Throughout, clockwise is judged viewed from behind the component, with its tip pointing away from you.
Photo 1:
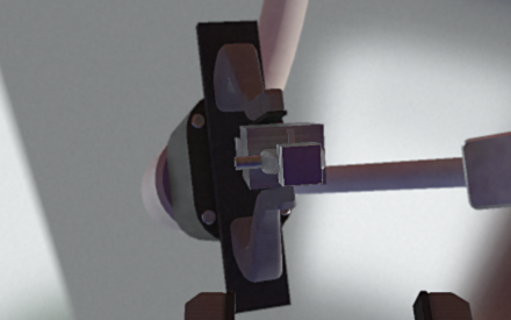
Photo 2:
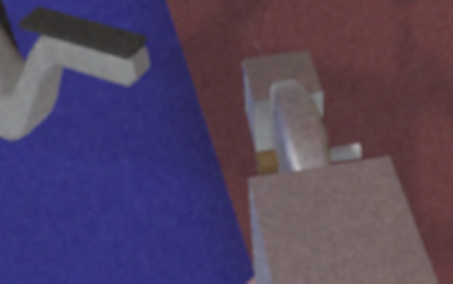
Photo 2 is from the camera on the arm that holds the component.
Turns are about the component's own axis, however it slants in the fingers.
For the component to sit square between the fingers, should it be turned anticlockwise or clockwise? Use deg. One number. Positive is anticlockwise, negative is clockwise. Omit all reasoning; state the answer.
-3
